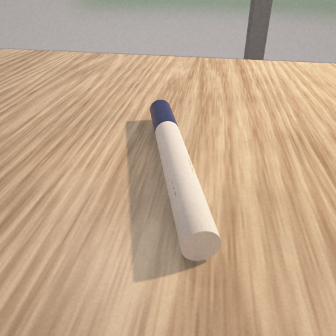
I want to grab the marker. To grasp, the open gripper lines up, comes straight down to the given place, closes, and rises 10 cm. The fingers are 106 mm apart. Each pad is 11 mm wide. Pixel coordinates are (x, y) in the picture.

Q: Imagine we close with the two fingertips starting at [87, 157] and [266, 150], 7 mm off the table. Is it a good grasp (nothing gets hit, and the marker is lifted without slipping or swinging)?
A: Yes.
